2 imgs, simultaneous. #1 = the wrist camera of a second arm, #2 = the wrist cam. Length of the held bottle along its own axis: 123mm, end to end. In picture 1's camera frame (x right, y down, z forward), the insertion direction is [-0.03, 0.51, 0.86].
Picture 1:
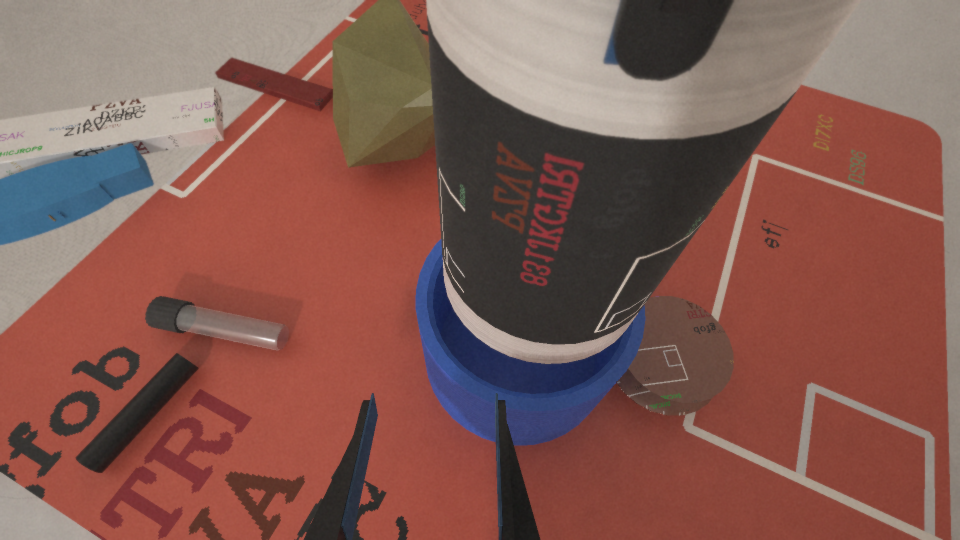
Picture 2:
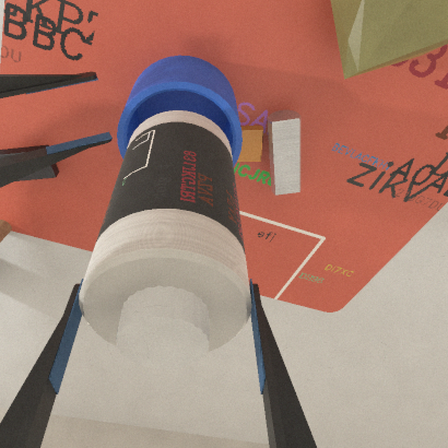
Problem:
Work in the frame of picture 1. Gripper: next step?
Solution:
It's lined up and straight, so push it straight in.
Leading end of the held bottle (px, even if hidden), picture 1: (541, 272)
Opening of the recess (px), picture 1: (530, 295)
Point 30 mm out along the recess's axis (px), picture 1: (542, 248)
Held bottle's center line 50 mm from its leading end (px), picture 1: (571, 165)
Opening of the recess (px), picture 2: (179, 142)
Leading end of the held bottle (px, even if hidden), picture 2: (179, 157)
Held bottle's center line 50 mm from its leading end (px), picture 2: (175, 208)
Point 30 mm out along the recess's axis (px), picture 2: (177, 167)
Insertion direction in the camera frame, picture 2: [0.00, -0.58, 0.81]
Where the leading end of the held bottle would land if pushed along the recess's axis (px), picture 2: (180, 145)
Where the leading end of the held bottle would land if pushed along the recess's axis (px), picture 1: (535, 294)
